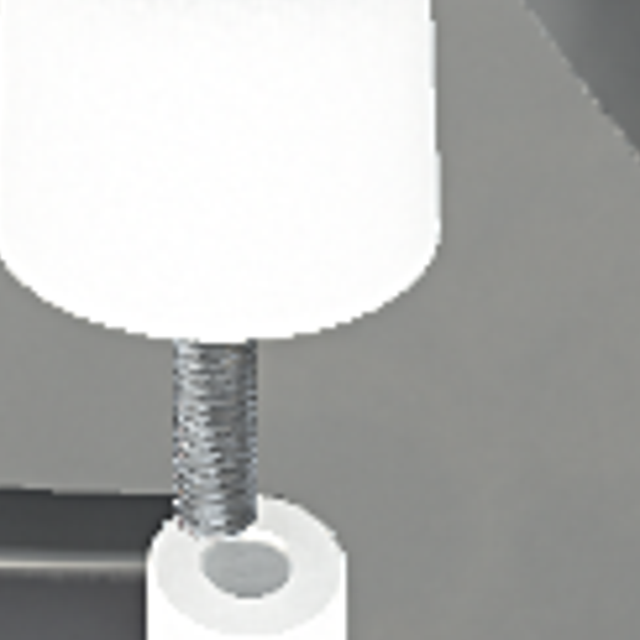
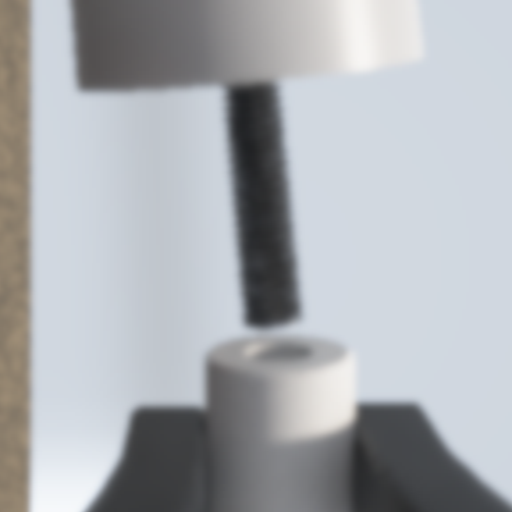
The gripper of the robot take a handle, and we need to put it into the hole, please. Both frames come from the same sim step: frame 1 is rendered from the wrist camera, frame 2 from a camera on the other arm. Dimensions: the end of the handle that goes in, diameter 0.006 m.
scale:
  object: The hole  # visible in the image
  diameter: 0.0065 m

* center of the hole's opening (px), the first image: x=247, y=562
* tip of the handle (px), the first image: x=215, y=516
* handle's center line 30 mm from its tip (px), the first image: x=213, y=120
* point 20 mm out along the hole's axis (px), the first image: x=245, y=317
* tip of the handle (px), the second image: x=273, y=322
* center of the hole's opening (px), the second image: x=278, y=352
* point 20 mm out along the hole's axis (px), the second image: x=278, y=142
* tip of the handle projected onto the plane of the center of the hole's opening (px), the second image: x=273, y=358
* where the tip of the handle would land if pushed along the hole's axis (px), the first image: x=215, y=557
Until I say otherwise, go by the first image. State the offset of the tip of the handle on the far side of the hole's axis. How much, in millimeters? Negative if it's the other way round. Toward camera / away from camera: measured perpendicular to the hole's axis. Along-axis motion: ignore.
+0.4
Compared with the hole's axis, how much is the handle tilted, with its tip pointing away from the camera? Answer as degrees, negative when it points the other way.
-5
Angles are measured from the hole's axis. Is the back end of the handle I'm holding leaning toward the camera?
No.
